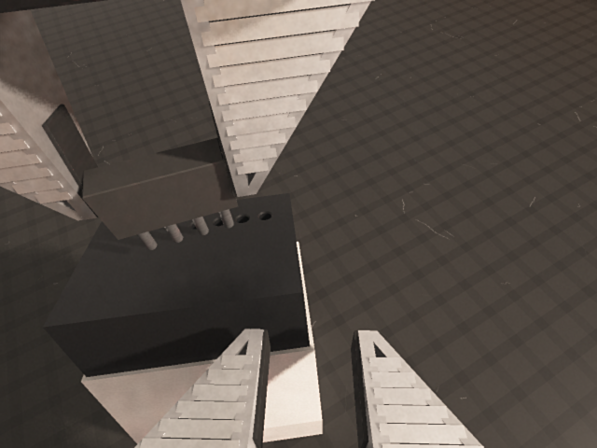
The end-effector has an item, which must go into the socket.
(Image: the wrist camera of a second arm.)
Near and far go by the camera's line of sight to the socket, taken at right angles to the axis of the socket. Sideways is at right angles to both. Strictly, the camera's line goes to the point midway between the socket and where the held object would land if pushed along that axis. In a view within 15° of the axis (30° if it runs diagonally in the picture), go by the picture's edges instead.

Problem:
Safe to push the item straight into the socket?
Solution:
Not yet. Tilt the item's tail end 4° right and 17° farther from the camera, pivoting on its leading end. Roll it 11° clockwise, as seen from its tail end. Move the item 13.8 mm right and 10.6 mm farther from the camera. Then slide it straight in.

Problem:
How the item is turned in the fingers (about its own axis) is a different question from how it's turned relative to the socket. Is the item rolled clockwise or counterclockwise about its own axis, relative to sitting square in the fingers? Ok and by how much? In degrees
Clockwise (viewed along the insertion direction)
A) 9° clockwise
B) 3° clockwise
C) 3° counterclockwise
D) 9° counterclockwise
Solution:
D

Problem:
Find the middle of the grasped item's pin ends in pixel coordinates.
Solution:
(190, 234)

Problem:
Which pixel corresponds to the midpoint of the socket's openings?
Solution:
(231, 219)

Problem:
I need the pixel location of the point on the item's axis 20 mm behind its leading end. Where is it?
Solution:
(168, 193)

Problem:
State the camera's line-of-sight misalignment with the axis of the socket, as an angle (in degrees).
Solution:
54

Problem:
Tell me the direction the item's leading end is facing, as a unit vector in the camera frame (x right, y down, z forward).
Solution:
[0.05, 0.57, 0.82]

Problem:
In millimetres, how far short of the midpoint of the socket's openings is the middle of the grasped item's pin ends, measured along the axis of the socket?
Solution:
6.4 mm

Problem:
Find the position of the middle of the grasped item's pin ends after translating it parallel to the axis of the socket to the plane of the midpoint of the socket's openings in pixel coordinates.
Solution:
(196, 250)

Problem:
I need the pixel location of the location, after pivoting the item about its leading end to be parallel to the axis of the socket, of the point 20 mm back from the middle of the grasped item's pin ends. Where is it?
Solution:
(171, 179)
